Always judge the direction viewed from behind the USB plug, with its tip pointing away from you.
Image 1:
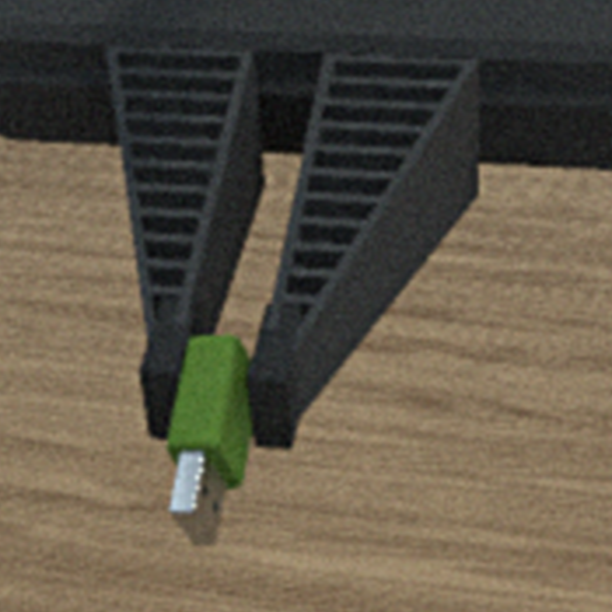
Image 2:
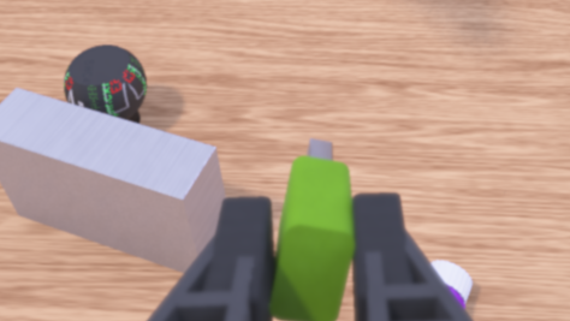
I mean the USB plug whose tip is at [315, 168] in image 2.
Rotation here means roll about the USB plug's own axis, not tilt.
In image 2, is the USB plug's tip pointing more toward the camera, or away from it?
away
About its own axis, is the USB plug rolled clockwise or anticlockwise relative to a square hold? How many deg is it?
13° clockwise
